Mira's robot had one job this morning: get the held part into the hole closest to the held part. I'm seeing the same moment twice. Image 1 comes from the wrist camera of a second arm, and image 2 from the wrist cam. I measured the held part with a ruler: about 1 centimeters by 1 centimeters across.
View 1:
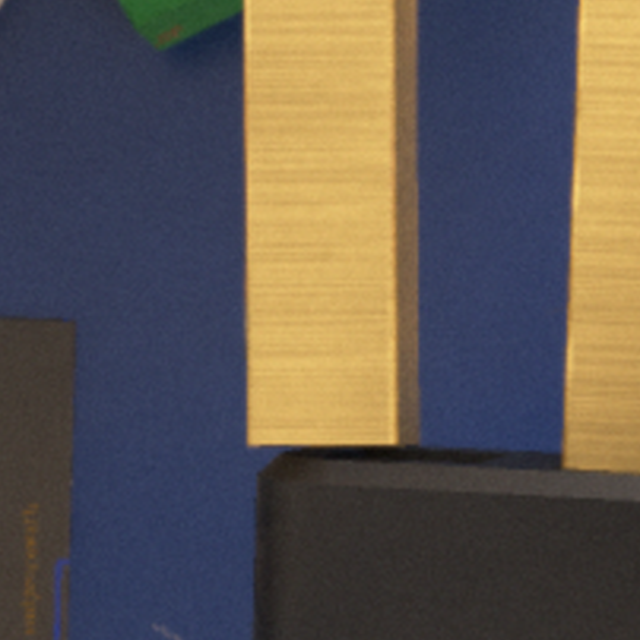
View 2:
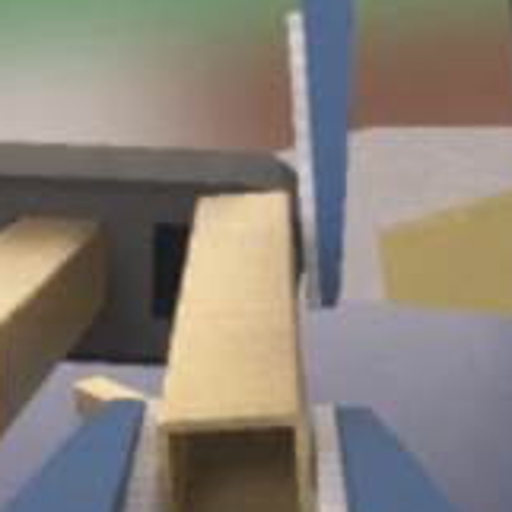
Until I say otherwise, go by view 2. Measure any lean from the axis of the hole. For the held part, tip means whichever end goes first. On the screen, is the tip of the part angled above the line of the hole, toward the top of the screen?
Yes
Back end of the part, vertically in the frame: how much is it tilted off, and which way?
4°, down
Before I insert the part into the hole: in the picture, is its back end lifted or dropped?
Dropped
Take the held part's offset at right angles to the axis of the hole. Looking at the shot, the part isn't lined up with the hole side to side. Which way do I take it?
Left
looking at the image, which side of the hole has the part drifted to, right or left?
right
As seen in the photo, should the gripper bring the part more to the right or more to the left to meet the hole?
It should bring it more to the left.
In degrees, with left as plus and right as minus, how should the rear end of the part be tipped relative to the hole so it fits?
+3°
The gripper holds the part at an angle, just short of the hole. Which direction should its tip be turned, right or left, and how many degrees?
Right, 3 degrees
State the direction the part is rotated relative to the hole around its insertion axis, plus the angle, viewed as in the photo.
counterclockwise, 5°
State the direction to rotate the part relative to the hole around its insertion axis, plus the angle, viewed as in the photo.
clockwise, 5°
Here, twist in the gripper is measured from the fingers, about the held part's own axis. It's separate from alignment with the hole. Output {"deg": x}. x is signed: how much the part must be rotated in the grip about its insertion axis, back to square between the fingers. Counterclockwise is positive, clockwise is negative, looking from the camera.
{"deg": -6}
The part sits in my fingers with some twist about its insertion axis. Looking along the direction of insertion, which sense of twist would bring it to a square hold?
Clockwise
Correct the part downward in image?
Yes
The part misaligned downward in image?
No
